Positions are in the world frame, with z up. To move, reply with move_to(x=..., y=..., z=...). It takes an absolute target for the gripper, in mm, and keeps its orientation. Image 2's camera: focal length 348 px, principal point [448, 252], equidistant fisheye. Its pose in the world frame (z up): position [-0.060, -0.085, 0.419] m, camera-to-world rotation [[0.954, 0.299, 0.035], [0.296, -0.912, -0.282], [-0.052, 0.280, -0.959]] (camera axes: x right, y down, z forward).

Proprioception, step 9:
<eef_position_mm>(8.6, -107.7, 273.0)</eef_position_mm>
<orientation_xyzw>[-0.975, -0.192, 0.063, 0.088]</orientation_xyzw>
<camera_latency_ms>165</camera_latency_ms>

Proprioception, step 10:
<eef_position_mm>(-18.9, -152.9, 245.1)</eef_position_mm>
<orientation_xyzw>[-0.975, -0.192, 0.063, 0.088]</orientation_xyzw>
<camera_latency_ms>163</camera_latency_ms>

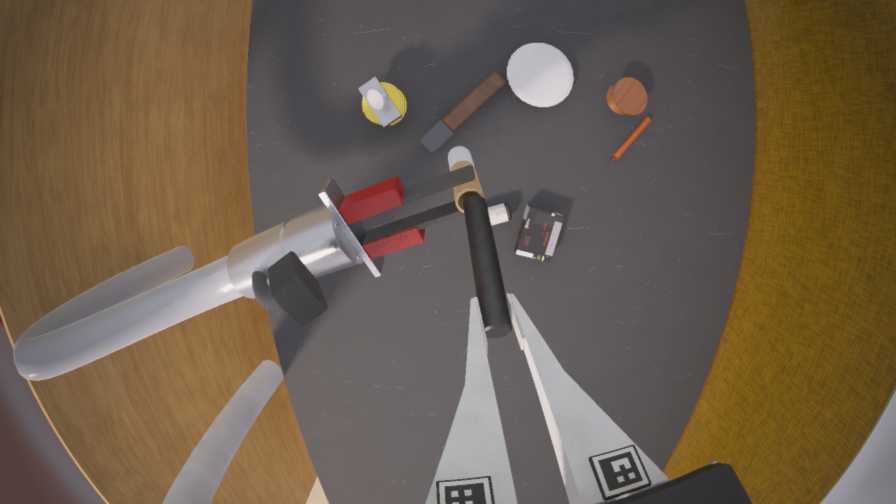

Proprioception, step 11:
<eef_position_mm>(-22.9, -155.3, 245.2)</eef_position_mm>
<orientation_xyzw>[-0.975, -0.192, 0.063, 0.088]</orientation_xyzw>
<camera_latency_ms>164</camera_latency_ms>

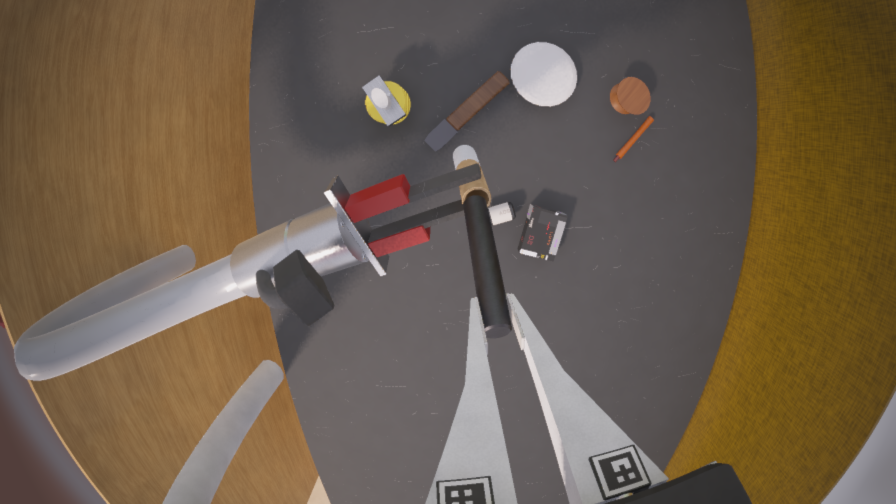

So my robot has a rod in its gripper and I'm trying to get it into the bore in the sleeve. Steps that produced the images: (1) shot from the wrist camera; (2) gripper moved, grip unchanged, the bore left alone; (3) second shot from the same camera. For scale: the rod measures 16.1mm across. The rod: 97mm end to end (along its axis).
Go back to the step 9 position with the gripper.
move_to(x=8.6, y=-107.7, z=273.0)
